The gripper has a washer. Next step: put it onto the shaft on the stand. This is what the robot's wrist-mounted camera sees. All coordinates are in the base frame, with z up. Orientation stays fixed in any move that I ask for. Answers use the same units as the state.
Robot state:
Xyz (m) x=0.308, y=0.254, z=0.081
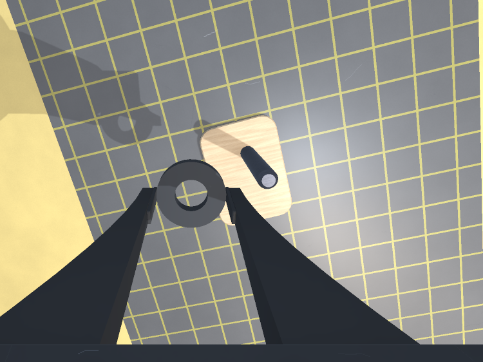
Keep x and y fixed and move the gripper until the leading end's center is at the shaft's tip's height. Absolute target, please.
x=0.308, y=0.254, z=0.068
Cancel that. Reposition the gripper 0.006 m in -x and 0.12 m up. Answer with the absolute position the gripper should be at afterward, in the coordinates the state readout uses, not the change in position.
x=0.302, y=0.254, z=0.201
